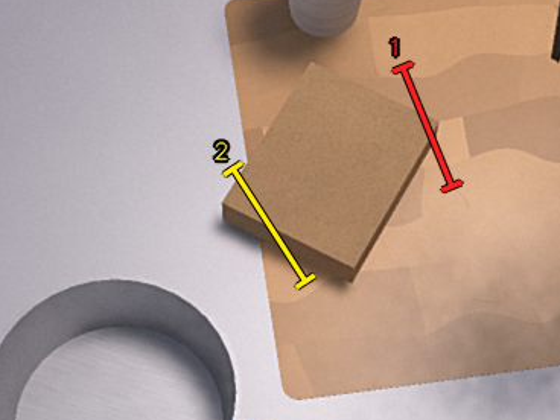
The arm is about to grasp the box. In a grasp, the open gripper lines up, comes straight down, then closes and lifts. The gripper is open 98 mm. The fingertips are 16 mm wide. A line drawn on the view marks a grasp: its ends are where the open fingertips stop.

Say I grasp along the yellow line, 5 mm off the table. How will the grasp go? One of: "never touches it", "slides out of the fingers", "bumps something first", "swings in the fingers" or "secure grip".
slides out of the fingers
